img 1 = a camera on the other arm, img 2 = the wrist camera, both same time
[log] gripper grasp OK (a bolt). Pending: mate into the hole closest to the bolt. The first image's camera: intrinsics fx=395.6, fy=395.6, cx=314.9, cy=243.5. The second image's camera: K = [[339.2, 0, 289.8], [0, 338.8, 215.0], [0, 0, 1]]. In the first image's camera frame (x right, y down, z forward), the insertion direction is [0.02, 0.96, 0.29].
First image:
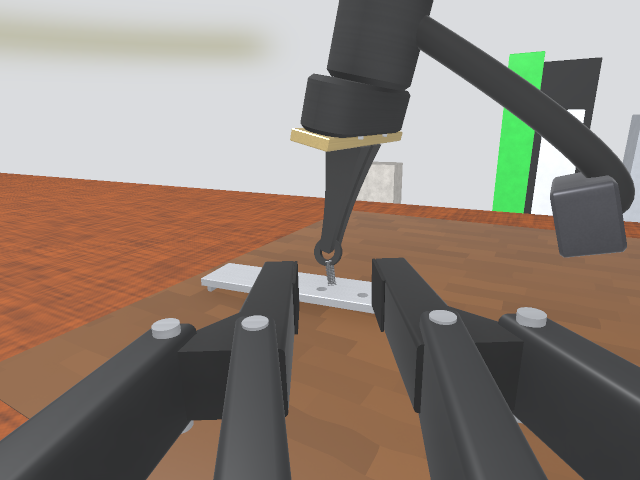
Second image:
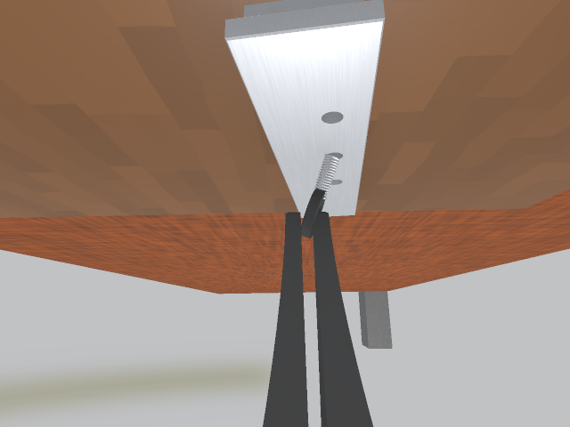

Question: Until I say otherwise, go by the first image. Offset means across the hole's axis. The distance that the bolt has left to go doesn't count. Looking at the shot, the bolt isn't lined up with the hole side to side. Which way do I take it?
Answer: Left

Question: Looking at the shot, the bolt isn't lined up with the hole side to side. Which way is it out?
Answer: Right

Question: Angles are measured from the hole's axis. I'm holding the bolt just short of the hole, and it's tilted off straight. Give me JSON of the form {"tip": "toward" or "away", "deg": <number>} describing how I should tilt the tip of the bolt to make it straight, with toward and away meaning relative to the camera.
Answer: {"tip": "away", "deg": 25.8}

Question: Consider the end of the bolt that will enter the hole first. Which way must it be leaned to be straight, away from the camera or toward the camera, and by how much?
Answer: Away from the camera, 25.8°

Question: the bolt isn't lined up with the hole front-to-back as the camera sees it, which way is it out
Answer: forward, toward the camera

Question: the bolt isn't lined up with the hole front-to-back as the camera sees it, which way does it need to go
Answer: back, away from the camera

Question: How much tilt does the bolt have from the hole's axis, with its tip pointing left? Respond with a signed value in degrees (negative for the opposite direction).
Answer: -5.9

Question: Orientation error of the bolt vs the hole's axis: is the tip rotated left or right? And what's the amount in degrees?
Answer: right, 5.9 deg
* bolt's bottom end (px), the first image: [332, 285]
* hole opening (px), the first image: [321, 288]
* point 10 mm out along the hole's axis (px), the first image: [321, 274]
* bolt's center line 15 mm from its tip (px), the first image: [329, 261]
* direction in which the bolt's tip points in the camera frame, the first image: [0.11, 0.98, -0.15]
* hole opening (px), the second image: [334, 156]
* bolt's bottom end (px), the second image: [332, 156]
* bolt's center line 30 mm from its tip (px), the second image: [306, 235]
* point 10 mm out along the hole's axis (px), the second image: [335, 180]
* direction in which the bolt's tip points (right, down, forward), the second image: [0.31, -0.95, -0.05]
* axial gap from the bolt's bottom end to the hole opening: 3 mm
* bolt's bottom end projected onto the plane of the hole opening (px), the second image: [331, 148]
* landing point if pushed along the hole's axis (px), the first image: [332, 290]
